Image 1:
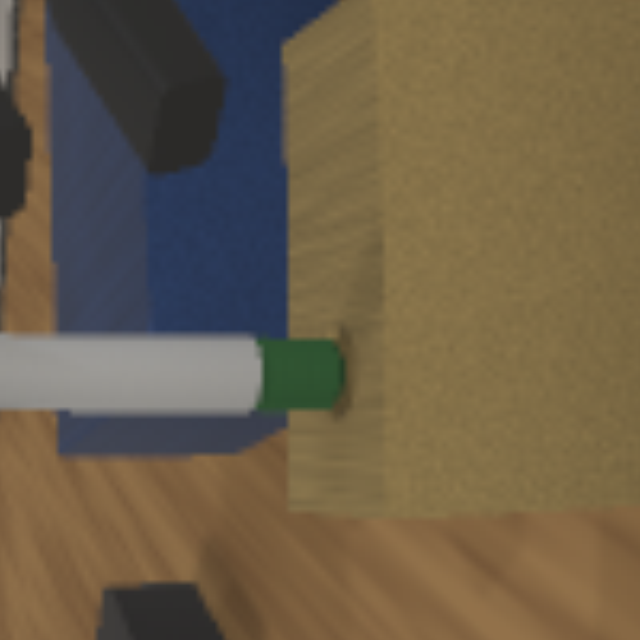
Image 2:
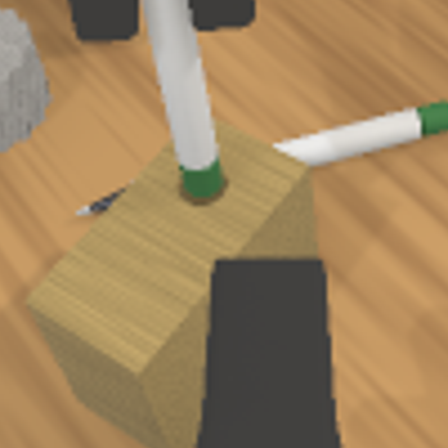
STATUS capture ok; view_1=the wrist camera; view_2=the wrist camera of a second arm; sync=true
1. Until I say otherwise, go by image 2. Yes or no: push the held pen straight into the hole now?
Yes. It's lined up and straight, so push it straight in.
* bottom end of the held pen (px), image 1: (335, 374)
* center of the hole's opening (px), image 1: (338, 371)
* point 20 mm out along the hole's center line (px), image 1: (152, 371)
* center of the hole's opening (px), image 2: (202, 185)
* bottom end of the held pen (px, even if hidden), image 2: (203, 184)
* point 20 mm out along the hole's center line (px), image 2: (187, 116)
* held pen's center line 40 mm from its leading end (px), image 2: (172, 35)
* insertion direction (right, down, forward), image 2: [0.08, 0.61, 0.79]
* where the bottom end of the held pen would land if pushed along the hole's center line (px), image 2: (204, 185)
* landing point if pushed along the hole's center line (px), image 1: (337, 374)
